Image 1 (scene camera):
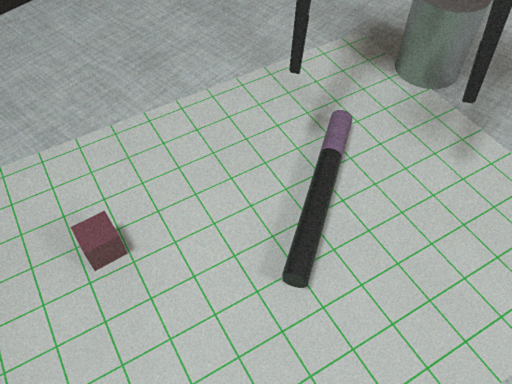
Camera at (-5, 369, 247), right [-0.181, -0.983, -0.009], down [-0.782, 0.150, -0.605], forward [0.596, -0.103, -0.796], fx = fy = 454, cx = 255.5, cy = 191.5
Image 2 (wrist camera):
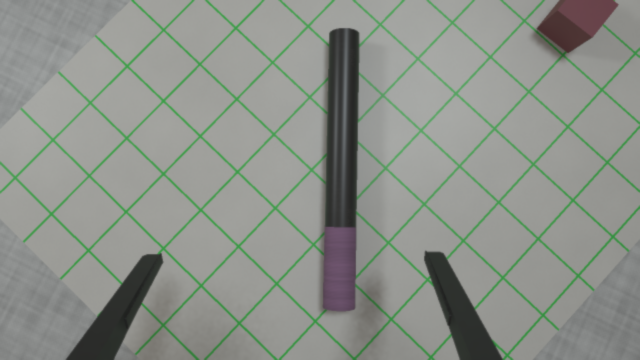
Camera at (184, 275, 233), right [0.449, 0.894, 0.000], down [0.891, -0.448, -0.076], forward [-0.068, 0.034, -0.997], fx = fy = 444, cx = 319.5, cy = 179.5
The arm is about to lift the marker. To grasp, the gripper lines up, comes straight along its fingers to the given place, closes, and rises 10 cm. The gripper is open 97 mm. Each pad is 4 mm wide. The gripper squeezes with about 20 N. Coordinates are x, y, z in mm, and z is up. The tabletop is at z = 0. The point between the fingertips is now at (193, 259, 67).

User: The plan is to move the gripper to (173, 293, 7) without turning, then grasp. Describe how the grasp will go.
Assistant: It's held firmly, and lifts cleanly.

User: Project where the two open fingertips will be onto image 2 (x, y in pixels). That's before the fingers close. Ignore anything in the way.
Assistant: (246, 180) and (436, 178)

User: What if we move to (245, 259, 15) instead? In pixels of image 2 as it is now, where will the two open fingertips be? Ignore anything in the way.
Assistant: (246, 344) and (448, 342)

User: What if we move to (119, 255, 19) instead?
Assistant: (124, 113) and (322, 112)

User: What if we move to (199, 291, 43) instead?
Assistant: (256, 228) and (483, 226)
